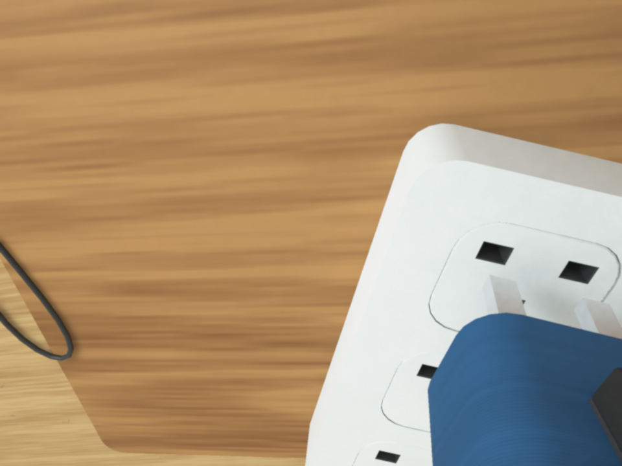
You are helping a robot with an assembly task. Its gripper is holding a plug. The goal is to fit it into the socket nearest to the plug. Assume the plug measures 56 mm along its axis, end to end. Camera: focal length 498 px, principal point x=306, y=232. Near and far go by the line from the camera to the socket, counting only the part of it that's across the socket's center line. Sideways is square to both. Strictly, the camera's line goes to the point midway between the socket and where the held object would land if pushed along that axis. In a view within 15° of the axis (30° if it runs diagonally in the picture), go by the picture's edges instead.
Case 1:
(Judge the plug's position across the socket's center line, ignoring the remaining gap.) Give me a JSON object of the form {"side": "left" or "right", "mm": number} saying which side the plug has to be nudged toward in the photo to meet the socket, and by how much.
{"side": "right", "mm": 1.2}
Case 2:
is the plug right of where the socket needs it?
no
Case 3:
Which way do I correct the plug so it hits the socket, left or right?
right
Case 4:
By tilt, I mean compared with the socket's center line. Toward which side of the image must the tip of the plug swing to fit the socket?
Left
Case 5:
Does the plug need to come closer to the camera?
No.
